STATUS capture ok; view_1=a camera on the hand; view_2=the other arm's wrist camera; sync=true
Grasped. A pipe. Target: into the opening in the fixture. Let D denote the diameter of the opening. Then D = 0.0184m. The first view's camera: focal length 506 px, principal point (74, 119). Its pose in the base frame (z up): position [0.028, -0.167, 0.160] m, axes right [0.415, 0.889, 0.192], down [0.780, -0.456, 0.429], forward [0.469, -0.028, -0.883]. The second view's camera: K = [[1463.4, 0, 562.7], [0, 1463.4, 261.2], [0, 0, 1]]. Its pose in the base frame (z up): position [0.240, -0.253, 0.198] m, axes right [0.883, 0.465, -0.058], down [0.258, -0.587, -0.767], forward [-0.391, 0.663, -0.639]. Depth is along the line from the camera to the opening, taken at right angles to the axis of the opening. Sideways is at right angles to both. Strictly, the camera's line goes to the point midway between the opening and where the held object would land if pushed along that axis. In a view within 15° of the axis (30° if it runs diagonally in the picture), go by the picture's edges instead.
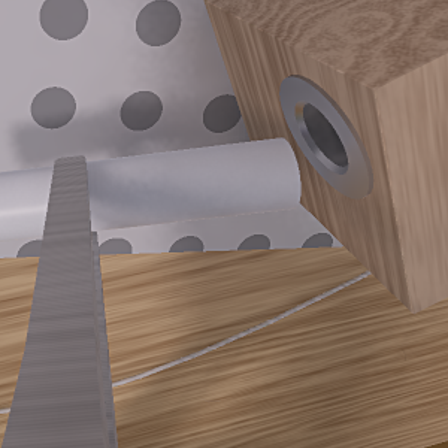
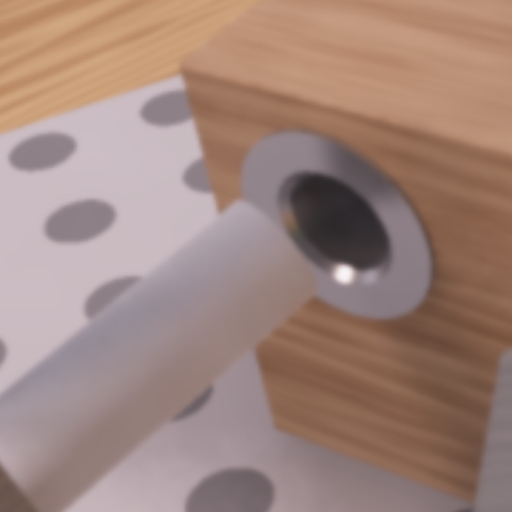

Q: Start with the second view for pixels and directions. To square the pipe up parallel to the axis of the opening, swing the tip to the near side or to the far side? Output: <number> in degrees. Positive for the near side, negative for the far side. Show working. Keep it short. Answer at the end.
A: If it were straight, the pipe would be seen about 56° from end-on
It's seen about 75° from end-on
Its rear end leans 75 - 56 = 19° to the far side, so its tip points to the near side
=> -19
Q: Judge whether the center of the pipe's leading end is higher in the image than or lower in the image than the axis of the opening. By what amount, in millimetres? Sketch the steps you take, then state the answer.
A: Tip at (275, 248), opening at (334, 228)
Gap along the axis ≈ 13.2 mm
Pushed straight in, it lands at (327, 197)
Its miss has a component of 26.8 px toward the top of the picture
Scale that way ≈ 6.58 px/mm
Offset = 26.8 / 6.58 = 4.1 mm
=> higher, 4.1 mm
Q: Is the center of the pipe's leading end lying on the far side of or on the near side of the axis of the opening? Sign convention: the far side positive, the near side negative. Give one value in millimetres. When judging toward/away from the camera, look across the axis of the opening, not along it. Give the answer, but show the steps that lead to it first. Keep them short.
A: The second view: tip at (275, 248), opening at (334, 228)
The first view: tip at (286, 173), opening at (320, 137)
Let g be the gap along the axis, d the offset away from the second view's camera, and s the offset downward in the second view
s ≈ -4.1 mm
In the second view it looks 7.9 mm out along the axis: 0.8 g + 0.6 d + 0.01 s = 7.9
In the first view it looks 4.0 mm across the axis (down is positive): -0.99 d + 0.11 s = 4.0
Solving: g = 13.3 mm, d = -4.5 mm
=> -4.5
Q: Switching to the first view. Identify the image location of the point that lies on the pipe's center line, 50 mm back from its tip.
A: (86, 196)
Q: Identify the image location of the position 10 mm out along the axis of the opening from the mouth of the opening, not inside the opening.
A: (284, 155)
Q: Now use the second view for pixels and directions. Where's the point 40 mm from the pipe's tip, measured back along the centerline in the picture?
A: (55, 433)
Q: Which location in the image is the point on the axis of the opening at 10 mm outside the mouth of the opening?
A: (296, 267)
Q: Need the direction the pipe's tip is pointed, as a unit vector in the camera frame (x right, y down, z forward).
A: [0.67, -0.63, 0.39]
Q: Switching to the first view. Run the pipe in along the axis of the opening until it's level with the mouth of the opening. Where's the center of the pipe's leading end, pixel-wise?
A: (335, 148)
